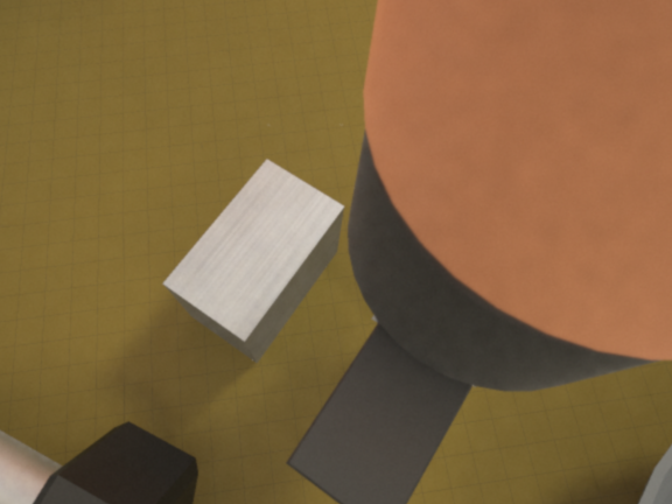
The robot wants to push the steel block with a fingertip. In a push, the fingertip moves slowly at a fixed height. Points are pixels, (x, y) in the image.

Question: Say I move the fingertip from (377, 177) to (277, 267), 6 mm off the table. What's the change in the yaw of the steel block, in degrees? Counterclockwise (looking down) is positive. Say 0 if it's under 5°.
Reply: 0
